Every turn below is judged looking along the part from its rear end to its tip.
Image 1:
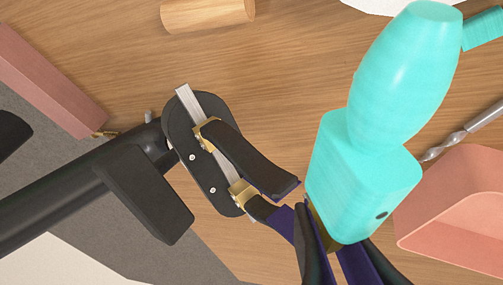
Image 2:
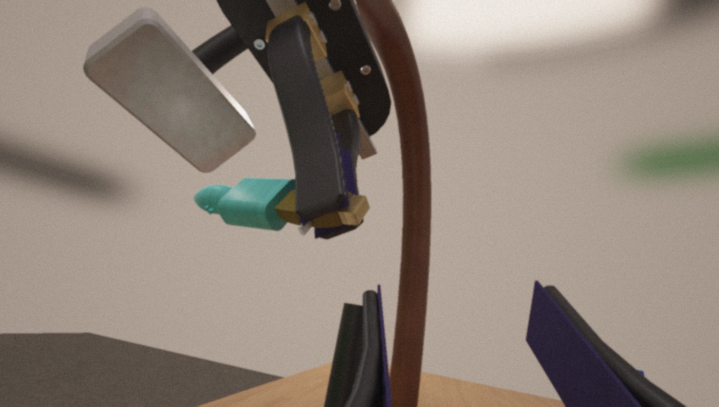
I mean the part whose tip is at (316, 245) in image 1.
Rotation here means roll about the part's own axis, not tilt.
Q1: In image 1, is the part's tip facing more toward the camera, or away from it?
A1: Away
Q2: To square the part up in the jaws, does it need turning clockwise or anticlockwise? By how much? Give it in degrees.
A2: Clockwise, 17°
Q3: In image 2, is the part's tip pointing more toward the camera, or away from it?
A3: Toward
